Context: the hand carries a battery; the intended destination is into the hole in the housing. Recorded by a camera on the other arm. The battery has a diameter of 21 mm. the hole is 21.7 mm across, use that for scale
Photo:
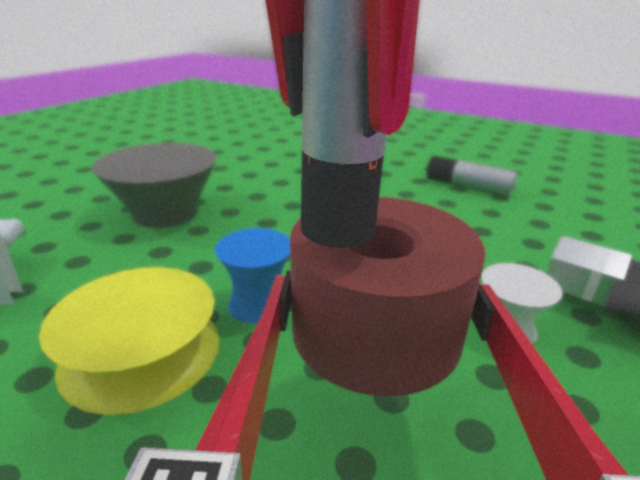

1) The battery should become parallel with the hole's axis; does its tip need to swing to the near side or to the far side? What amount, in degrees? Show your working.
Tip at (337, 229)
50 mm back along its center line: (350, 33)
If it were straight, that would be at (345, 33)
The difference has a component of 0.2 px to the far side
At about 0.55 px/mm, that's 0.2 / 0.55 = 0.4 mm
Its rear end leans asin(0.4 / 50) = 0° that way
So: 0°

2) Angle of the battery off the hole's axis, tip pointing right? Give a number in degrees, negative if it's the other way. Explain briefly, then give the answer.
Tip at (337, 229)
50 mm back along its center line: (350, 33)
If it were straight, that would be at (345, 33)
The difference has a component of 4.9 px right
At about 4.48 px/mm, that's 4.9 / 4.48 = 1.1 mm
Its rear end leans asin(1.1 / 50) = 1° that way, so its tip points left
So: -1

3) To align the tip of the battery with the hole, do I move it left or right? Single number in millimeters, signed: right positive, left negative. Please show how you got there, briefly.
Tip at (337, 229), hole at (379, 236)
Gap along the axis ≈ 7.7 mm
Pushed straight in, it lands at (336, 252)
Its miss has a component of 41.7 px left
Scale that way ≈ 3.36 px/mm
Offset = 41.7 / 3.36 = 12.4 mm
So: 12.4

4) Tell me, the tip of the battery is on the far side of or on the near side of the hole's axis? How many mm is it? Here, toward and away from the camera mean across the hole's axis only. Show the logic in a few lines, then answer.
Tip at (337, 229), hole at (379, 236)
Gap along the axis ≈ 7.7 mm
Pushed straight in, it lands at (336, 252)
Its miss has a component of 19.1 px to the near side
Scale that way ≈ 1.72 px/mm
Offset = 19.1 / 1.72 = 11.1 mm
So: 11.1 mm to the near side
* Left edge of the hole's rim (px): (344, 233)
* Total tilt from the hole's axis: 1°
